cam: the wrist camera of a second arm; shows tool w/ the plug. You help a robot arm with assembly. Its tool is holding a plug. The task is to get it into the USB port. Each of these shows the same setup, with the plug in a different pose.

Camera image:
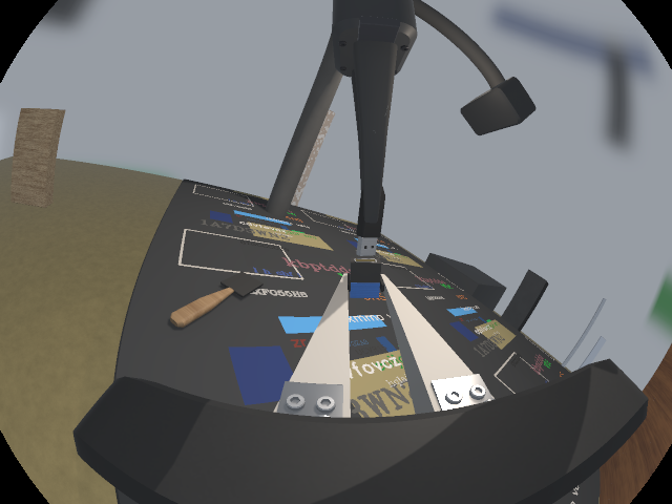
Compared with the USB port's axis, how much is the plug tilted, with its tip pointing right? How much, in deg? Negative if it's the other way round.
-5
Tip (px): [365, 255]
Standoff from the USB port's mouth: 3.4 mm

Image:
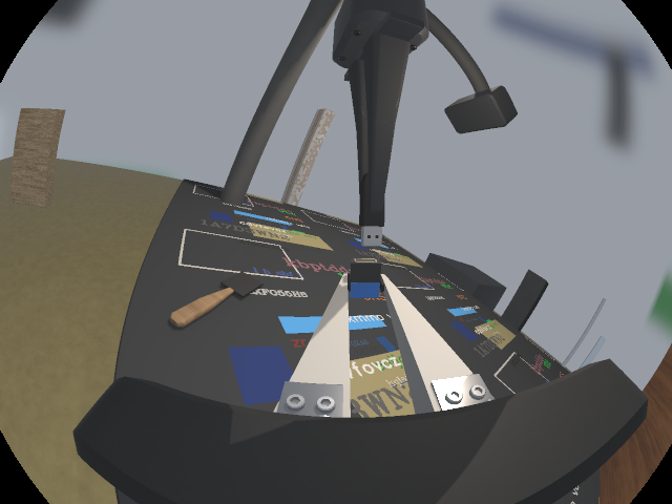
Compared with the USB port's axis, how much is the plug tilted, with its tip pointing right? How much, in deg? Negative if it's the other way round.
1
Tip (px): [371, 246]
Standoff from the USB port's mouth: 10.2 mm

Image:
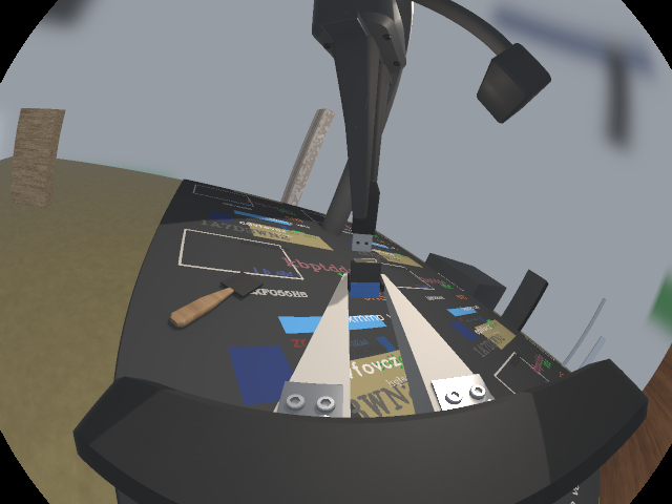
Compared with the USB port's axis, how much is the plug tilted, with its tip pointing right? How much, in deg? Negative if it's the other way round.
-4
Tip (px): [360, 250]
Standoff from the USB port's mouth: 5.8 mm

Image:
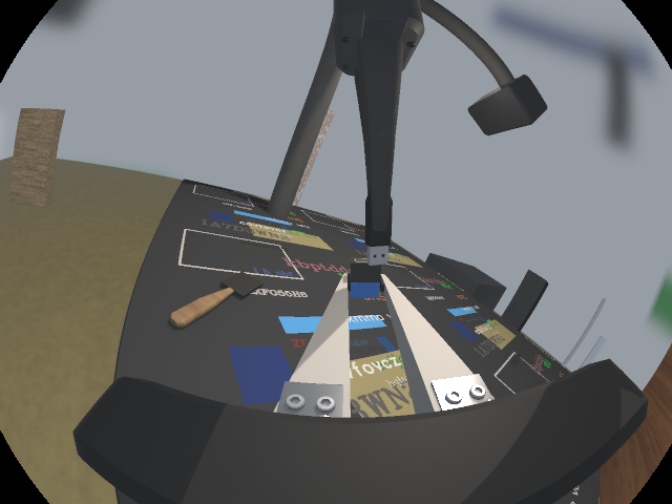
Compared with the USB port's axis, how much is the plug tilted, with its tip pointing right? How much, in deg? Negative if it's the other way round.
1
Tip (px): [377, 263]
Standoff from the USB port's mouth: 0.3 mm

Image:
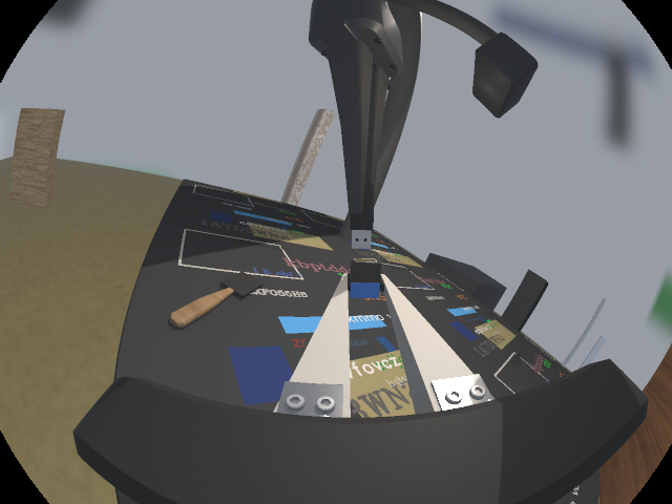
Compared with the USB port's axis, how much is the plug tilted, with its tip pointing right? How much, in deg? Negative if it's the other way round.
0
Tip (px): [361, 248]
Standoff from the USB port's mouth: 7.4 mm

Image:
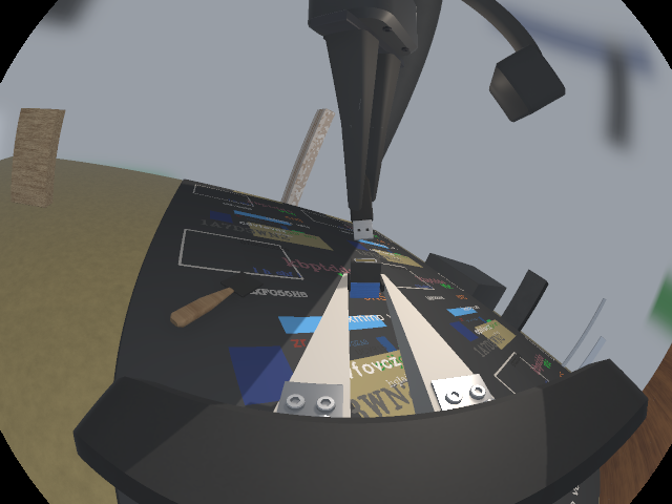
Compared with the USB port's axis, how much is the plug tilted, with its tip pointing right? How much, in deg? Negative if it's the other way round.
7
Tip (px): [363, 239]
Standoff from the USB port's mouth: 12.9 mm

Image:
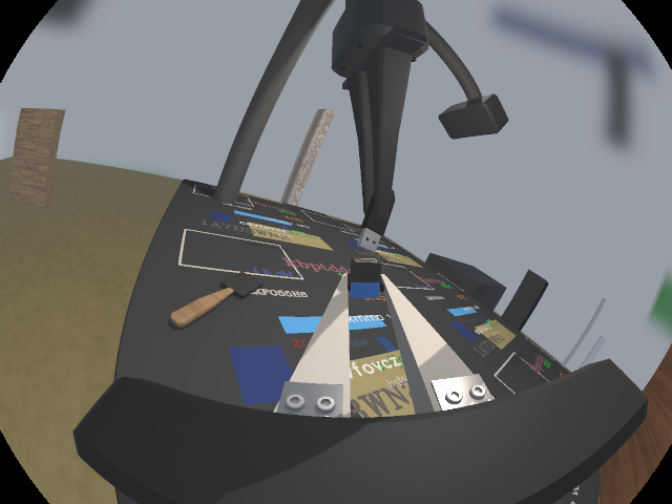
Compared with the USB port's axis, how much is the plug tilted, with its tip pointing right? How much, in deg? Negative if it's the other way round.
-17
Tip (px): [365, 249]
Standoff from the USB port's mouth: 7.6 mm

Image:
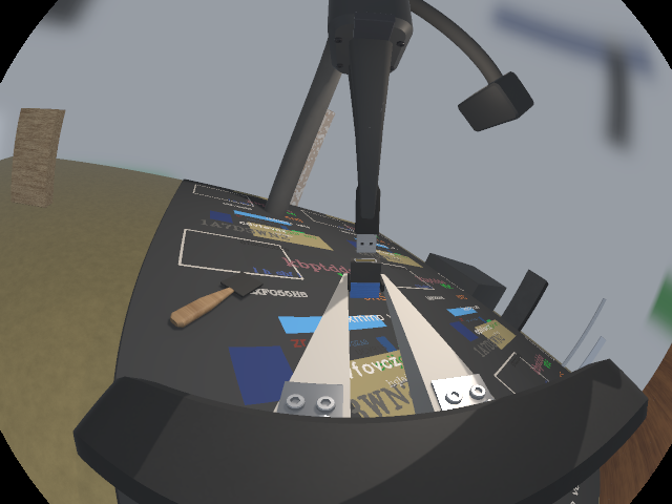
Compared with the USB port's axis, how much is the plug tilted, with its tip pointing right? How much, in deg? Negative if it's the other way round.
0
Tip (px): [365, 251]
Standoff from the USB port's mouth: 5.6 mm
